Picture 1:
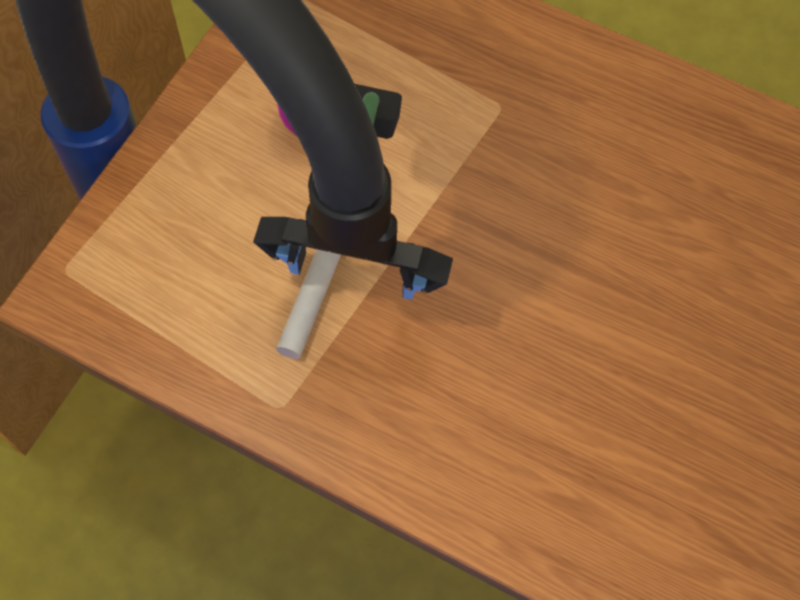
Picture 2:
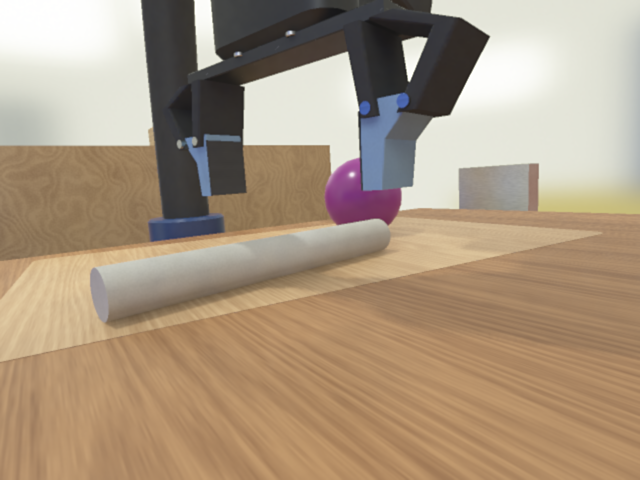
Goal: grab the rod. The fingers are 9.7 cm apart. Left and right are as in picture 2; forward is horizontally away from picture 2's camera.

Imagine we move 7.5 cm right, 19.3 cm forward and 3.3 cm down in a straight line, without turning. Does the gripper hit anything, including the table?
Yes
